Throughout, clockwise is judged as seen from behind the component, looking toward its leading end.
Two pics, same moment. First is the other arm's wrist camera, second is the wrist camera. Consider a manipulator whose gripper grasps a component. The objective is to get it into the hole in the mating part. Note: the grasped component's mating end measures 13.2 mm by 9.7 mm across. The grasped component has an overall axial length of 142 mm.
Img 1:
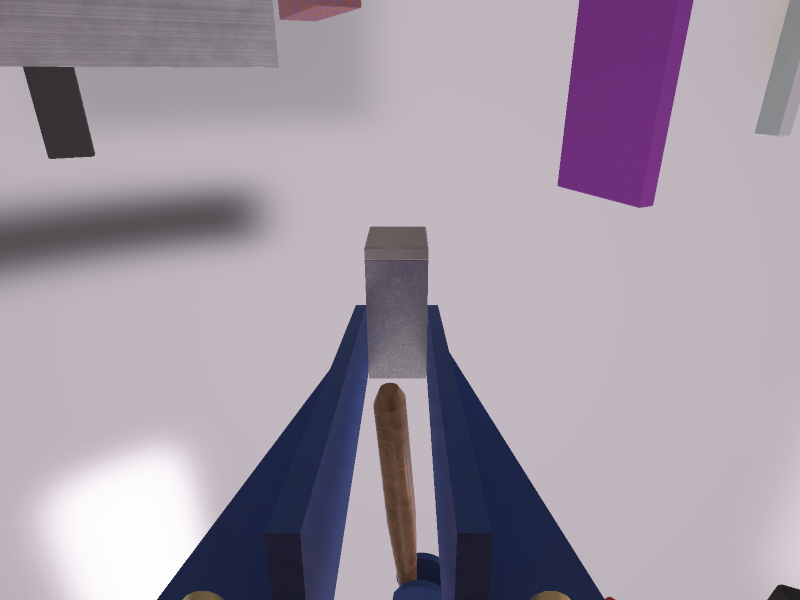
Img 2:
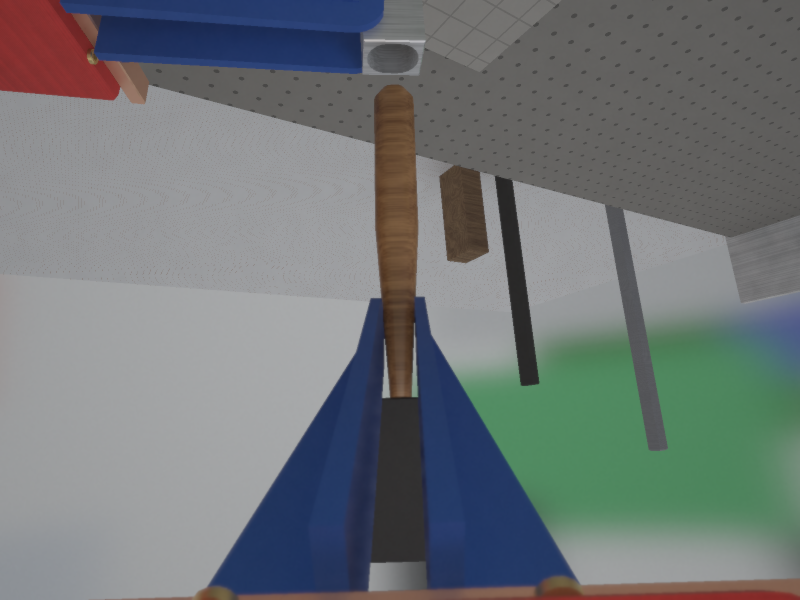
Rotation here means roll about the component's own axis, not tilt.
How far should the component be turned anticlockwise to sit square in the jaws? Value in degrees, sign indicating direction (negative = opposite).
0
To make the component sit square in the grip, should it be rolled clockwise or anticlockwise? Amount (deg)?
0°
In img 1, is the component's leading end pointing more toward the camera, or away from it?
toward
